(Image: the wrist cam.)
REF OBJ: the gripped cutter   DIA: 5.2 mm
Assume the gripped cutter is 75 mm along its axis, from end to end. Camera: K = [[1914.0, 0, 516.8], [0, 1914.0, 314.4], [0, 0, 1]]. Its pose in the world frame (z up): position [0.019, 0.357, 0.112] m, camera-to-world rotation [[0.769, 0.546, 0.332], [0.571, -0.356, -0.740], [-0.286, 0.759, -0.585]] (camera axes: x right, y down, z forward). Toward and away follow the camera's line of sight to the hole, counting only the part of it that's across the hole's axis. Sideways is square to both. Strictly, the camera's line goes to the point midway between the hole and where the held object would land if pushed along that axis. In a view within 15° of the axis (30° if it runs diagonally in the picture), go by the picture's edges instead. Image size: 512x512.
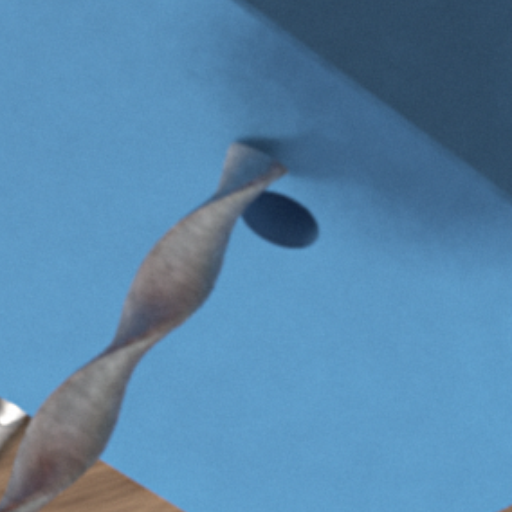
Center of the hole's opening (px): [279, 220]
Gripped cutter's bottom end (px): [259, 158]
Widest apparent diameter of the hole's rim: 86 px
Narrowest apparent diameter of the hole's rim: 50 px
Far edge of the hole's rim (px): [267, 241]
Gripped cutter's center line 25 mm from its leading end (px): [59, 447]
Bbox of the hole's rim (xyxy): [239, 190, 319, 248]
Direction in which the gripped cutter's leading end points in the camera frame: [0.49, -0.80, 0.34]
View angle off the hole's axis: 54°

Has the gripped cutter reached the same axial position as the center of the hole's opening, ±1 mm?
Yes
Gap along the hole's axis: 0.9 mm
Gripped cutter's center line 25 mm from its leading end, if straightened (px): [116, 436]
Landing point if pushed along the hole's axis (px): [263, 149]

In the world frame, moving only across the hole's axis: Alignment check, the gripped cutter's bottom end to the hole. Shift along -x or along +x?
+x

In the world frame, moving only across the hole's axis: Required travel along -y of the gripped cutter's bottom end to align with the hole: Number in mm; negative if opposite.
5.9

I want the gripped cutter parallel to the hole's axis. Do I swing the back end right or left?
Right

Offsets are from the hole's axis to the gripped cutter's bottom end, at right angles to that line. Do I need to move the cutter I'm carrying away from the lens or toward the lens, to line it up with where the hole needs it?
I need to move it away from the lens.

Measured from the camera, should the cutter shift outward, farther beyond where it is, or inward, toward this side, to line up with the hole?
Outward

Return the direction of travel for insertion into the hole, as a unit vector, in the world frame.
[0.00, 0.00, -1.00]

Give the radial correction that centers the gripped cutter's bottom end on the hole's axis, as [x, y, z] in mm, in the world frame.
[4.9, -5.9, 0.0]

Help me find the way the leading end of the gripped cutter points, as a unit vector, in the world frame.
[0.05, 0.32, -0.95]

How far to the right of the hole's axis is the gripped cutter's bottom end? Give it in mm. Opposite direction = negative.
-3.3

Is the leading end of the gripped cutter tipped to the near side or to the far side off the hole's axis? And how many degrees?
Near side, 17°

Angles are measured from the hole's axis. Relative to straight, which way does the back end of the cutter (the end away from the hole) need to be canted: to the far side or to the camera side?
Camera side
